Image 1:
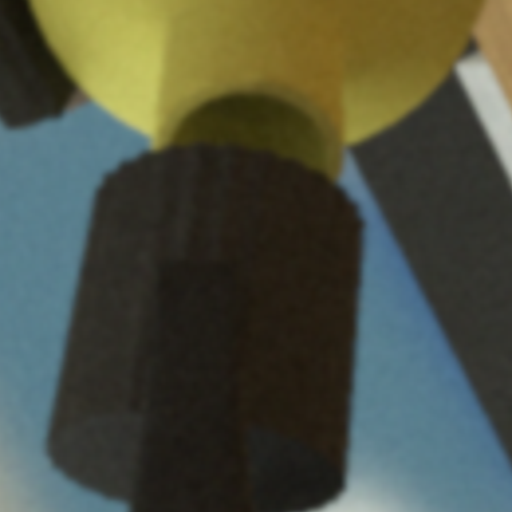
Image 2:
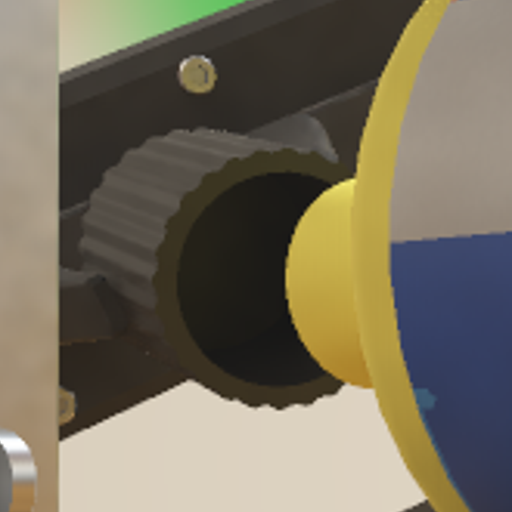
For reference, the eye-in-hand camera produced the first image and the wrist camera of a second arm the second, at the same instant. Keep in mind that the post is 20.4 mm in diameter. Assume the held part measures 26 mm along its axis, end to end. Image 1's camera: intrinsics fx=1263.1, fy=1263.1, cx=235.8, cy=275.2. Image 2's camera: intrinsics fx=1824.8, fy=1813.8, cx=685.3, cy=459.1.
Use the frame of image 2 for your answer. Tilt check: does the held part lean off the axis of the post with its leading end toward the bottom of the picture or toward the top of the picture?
Down
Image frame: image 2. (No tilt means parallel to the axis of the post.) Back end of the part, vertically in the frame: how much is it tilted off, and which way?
10°, up
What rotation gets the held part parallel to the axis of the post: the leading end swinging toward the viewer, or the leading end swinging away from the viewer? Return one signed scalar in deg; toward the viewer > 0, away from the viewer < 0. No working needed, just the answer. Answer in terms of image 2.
-15
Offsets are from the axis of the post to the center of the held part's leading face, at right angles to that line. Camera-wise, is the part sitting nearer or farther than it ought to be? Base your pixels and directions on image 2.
nearer
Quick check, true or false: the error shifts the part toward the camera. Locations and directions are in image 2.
True
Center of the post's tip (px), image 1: [247, 157]
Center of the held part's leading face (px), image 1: [228, 221]
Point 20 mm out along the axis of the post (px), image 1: [241, 293]
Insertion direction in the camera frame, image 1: [0.03, -0.70, 0.72]
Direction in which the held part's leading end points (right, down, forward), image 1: [0.11, -0.87, 0.48]
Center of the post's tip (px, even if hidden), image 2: [372, 284]
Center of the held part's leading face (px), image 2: [284, 280]
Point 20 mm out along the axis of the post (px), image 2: [253, 292]
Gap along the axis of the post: 12 mm
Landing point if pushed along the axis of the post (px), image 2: [355, 275]
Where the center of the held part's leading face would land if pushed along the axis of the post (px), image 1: [233, 146]
